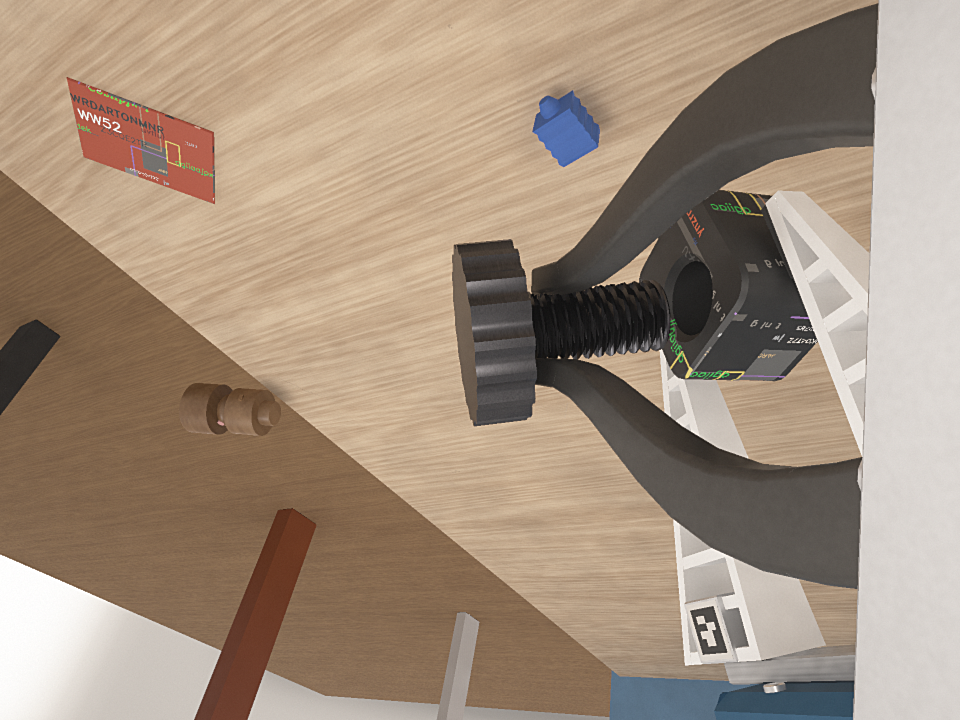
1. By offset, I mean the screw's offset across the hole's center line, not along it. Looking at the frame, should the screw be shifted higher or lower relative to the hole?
Higher
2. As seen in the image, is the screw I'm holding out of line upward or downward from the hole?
downward
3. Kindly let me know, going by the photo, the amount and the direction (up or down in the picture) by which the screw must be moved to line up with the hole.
Up, 5 mm
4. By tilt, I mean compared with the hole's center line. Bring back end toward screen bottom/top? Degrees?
Toward screen top, 8.7°
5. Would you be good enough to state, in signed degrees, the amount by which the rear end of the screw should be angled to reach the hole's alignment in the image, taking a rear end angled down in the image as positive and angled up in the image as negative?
-8.7°
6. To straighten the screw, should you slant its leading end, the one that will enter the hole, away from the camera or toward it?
away
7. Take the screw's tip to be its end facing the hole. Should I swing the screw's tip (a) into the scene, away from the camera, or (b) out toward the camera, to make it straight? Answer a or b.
a
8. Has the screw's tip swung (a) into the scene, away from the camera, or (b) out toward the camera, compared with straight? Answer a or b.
b
